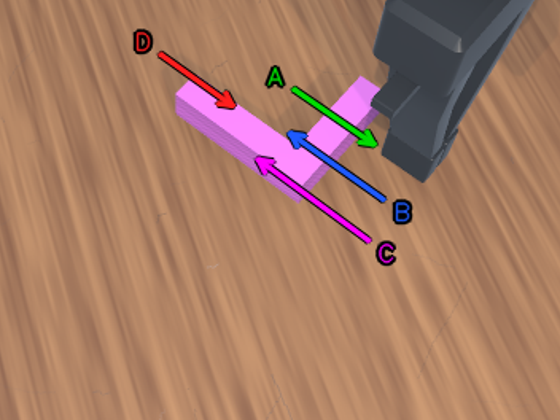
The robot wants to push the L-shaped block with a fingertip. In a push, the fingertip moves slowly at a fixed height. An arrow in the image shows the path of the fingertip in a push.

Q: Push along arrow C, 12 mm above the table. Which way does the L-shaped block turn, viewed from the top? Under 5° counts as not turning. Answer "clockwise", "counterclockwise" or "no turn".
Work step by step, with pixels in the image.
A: The push goes from (368, 240) to (258, 159).
In the image, it goes mostly left.
The center of mass is at (283, 134).
The push's line passes below the center of mass.
Pushing left, below the center of mass, turns it clockwise.
Answer: clockwise
